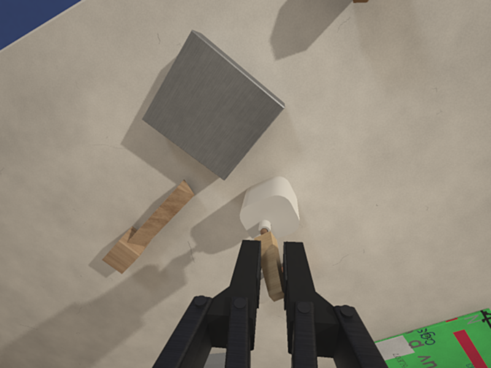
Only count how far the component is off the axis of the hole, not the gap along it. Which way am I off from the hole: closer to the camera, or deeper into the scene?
Closer to the camera.
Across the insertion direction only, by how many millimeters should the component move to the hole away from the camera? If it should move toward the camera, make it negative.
+2 mm
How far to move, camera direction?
2 mm away from the camera.
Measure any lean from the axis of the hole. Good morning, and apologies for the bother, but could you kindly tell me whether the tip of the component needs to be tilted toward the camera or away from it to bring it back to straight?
Away
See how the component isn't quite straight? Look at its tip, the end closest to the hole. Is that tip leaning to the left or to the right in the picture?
Left
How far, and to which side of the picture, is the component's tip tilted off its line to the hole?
13° to the left
